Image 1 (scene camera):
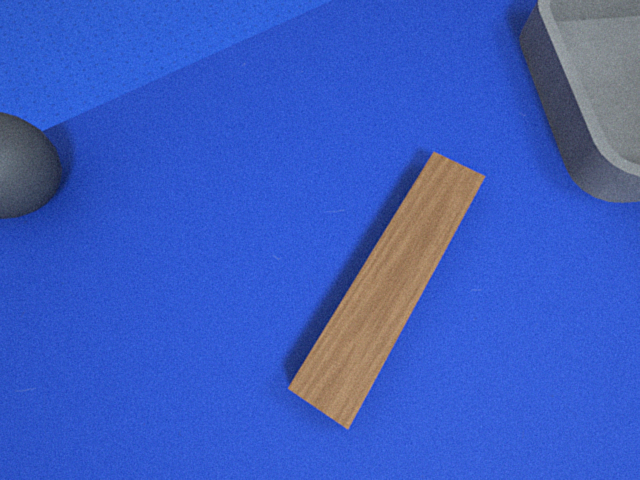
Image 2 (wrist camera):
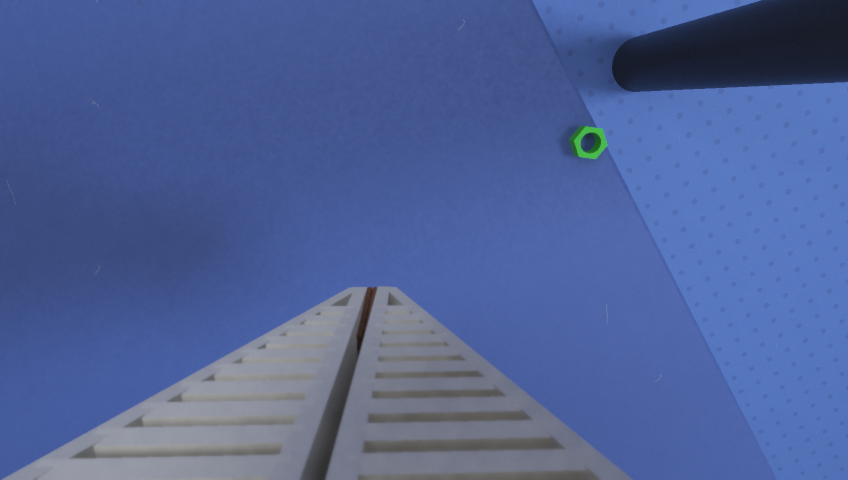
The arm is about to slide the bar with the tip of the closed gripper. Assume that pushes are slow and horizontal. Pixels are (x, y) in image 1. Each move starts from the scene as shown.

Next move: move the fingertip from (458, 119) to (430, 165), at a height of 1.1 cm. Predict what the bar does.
It slides along with almost no turn.

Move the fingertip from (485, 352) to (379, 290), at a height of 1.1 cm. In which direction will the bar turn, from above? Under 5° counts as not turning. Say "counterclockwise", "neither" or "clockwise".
clockwise

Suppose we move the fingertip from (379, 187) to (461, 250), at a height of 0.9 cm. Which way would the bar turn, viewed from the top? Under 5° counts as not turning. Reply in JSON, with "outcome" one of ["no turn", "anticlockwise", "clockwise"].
{"outcome": "clockwise"}

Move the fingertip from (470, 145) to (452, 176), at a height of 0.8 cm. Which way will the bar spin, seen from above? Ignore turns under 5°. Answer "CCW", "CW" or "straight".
straight

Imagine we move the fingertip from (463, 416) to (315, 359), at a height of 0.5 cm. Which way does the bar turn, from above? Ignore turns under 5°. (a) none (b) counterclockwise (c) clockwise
c
